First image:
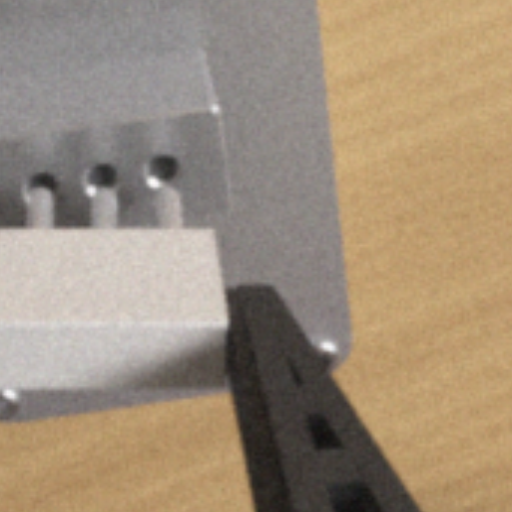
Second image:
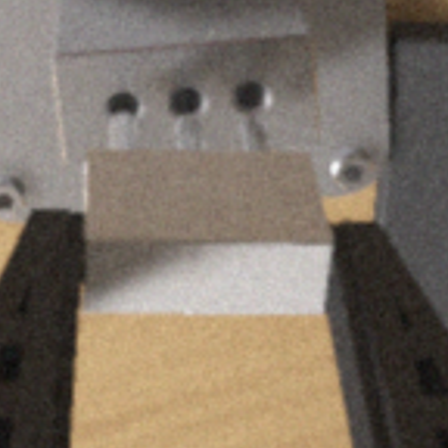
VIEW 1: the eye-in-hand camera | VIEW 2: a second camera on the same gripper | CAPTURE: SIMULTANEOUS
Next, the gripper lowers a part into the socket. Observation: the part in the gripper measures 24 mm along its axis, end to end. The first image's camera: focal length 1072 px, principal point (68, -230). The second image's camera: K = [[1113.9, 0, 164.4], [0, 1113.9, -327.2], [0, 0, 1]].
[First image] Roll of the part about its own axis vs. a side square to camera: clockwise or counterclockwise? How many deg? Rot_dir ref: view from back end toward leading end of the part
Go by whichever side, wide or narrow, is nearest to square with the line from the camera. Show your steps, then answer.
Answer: Across its leading end, its midline runs from (29, 198) to (178, 198)
Square to the camera, that would run from (29, 199) to (178, 197)
So it's rolled about 1° clockwise
Answer: Clockwise, 1 deg
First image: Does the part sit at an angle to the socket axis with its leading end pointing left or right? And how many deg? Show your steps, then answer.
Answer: Leading end at (103, 198)
20 mm back along its center line: (106, 325)
If it were straight, that would be at (113, 320)
The difference has a component of 6.8 px left
At about 9.19 px/mm, that's 6.8 / 9.19 = 0.7 mm
Its back end leans asin(0.7 / 20) = 2° that way, so its leading end points right
Answer: Right, 2 deg
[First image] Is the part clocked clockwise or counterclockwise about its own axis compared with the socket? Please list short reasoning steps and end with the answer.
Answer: Across its leading end, its midline runs from (29, 198) to (178, 198)
Matched to the socket, that would run from (30, 207) to (177, 189)
So it's rolled about 8° clockwise
Answer: Clockwise
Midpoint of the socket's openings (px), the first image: (102, 180)
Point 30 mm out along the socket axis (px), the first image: (117, 367)
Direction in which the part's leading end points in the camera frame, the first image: [0.01, -0.31, 0.95]
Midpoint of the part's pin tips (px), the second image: (188, 125)
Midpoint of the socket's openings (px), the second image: (187, 103)
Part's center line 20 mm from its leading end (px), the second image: (203, 247)
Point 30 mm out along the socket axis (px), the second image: (199, 299)
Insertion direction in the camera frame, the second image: [-0.02, -0.28, 0.96]
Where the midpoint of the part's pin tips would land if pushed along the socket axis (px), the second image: (187, 104)
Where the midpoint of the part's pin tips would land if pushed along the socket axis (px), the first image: (102, 178)
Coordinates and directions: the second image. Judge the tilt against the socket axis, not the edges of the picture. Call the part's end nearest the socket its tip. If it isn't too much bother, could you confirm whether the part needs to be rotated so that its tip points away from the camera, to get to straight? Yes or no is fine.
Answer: No
